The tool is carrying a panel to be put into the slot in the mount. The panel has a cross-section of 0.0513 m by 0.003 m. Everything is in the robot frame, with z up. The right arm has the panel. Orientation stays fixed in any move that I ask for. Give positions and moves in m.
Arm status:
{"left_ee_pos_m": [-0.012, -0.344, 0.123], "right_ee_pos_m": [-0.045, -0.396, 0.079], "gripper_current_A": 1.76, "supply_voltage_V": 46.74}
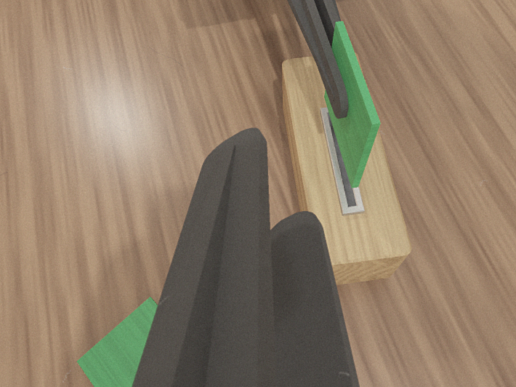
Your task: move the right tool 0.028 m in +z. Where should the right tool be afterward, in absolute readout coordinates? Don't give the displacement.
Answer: [-0.045, -0.396, 0.107]
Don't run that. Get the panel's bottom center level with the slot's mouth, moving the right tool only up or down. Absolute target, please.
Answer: [-0.045, -0.396, 0.068]
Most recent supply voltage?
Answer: 46.74 V
